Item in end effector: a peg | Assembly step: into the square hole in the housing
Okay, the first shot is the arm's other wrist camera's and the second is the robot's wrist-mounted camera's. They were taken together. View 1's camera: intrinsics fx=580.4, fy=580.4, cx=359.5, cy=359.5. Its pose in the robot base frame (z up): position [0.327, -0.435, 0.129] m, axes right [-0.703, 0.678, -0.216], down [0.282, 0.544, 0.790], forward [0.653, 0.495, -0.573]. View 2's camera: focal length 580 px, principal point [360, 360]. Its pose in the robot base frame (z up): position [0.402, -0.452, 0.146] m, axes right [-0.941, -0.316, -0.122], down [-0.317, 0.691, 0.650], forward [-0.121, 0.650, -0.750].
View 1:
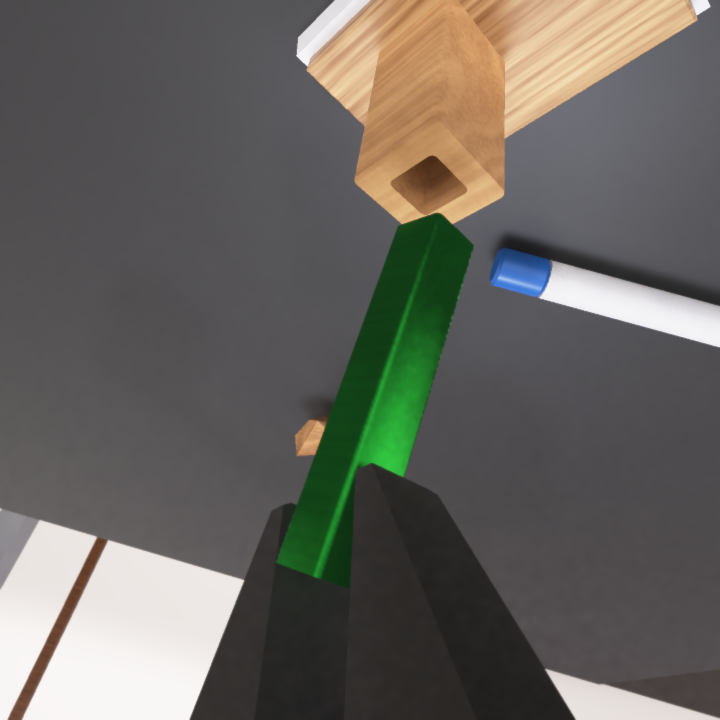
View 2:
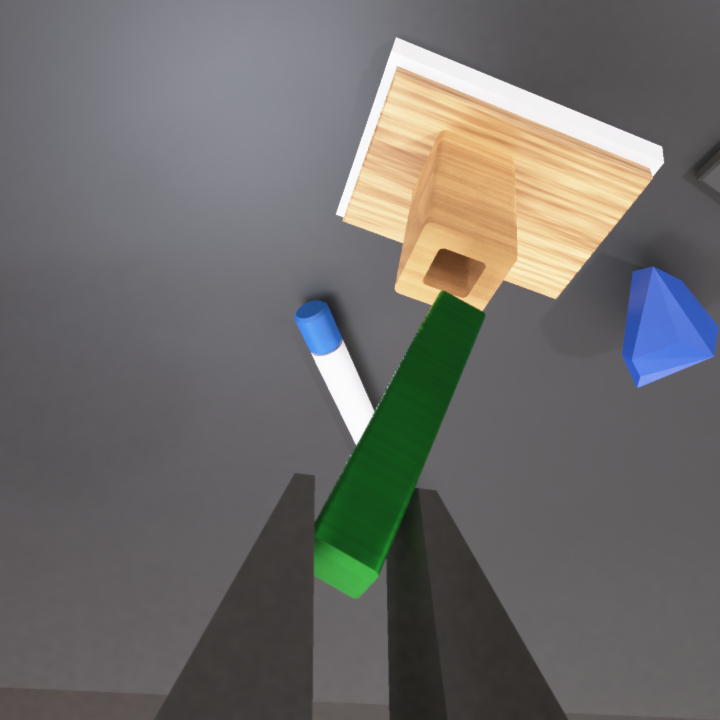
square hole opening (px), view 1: [428, 186]
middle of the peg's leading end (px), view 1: [435, 236]
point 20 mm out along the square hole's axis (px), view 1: [419, 277]
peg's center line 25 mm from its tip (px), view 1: [389, 374]
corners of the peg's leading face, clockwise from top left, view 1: [395, 226], [439, 211], [476, 247], [432, 259]
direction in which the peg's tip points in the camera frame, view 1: [0.31, -0.89, 0.34]
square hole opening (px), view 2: [453, 273]
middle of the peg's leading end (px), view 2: [453, 318]
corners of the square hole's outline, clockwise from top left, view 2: [440, 246], [487, 264], [465, 299], [420, 283]
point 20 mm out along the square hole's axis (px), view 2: [447, 345]
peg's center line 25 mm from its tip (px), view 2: [410, 407]
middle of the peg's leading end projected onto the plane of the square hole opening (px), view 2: [456, 281]
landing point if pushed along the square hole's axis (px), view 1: [439, 188]
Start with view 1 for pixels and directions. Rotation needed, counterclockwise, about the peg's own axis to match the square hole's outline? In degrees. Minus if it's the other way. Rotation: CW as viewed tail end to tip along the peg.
0
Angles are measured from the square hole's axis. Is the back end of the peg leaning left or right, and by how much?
Left, 11°
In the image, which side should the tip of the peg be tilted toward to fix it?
Left
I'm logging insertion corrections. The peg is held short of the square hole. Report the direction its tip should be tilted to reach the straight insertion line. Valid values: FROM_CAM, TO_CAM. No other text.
FROM_CAM
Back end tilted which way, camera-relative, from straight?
Away from the camera.
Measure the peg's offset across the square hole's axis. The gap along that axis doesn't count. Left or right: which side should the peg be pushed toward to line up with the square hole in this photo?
left
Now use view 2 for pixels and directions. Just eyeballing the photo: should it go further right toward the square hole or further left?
It should go further left.
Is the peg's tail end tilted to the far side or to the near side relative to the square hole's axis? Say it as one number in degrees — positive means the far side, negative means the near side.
-6
